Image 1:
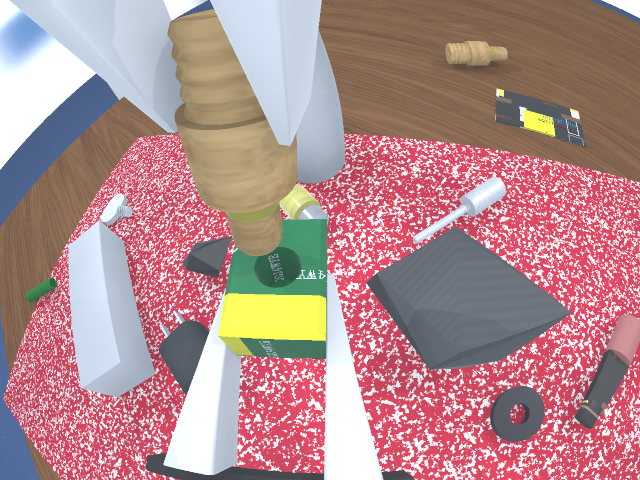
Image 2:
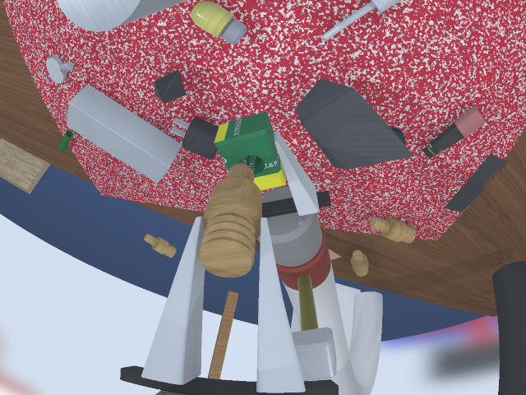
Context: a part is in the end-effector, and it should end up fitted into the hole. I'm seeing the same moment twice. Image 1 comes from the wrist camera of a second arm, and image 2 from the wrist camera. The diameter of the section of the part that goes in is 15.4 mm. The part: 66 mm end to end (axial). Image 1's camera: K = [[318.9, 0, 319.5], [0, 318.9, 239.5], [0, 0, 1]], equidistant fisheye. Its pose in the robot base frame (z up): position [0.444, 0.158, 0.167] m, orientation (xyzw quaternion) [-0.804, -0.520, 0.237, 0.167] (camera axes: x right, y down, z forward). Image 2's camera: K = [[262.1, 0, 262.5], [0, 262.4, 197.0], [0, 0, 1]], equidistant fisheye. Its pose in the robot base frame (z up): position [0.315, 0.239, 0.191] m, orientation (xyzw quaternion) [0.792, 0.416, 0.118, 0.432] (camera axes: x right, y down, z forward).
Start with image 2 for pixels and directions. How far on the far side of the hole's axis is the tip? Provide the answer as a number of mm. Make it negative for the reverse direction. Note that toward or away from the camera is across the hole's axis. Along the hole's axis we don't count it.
-1.3
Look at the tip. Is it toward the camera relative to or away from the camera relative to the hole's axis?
Toward
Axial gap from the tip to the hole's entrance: 9.9 mm
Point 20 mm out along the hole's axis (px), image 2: (250, 187)
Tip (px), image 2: (241, 172)
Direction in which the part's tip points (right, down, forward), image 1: [0.00, 0.68, 0.73]
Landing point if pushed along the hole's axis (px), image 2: (242, 162)
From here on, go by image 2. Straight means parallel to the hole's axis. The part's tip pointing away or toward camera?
away
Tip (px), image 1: (258, 239)
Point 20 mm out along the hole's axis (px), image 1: (267, 229)
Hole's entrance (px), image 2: (252, 165)
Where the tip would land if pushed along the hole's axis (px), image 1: (264, 257)
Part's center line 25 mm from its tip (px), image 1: (246, 173)
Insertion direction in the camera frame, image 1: [0.03, 0.58, 0.81]
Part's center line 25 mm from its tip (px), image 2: (236, 199)
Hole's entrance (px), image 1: (277, 266)
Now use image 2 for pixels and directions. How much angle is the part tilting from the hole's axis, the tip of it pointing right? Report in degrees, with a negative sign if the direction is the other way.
1.6
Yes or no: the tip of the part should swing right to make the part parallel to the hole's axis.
No
